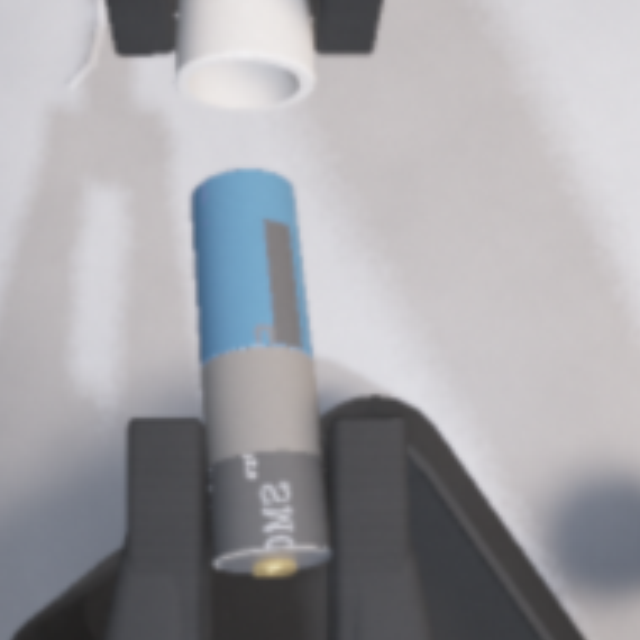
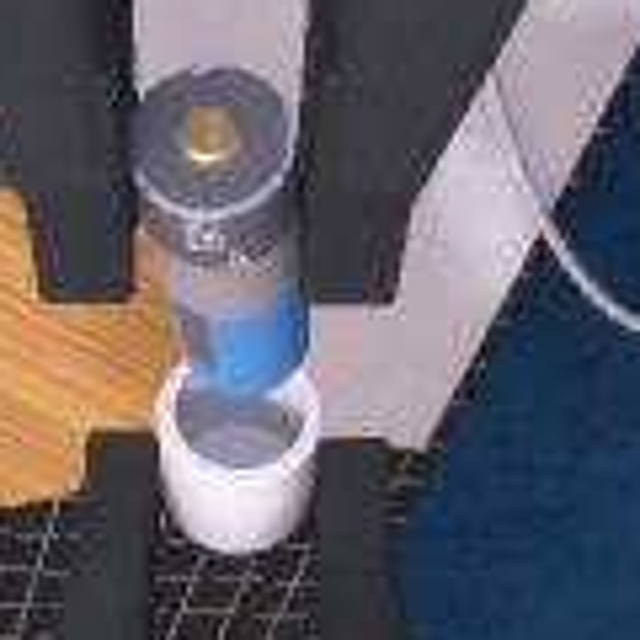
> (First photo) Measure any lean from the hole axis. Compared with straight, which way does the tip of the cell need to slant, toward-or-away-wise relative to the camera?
Toward the camera
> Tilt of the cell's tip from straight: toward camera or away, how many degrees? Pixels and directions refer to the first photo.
Away, 12°
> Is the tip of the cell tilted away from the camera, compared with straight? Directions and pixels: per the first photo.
Yes
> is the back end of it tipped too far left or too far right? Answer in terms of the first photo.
right
